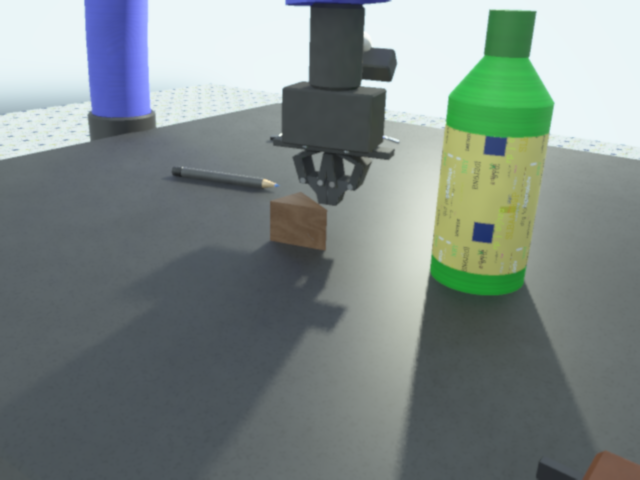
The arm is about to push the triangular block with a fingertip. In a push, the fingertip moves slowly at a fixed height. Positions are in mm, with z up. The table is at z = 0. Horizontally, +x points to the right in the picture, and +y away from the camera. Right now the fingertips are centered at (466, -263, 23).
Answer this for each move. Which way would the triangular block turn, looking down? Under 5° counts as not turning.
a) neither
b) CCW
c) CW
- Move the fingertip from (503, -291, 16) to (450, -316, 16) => c
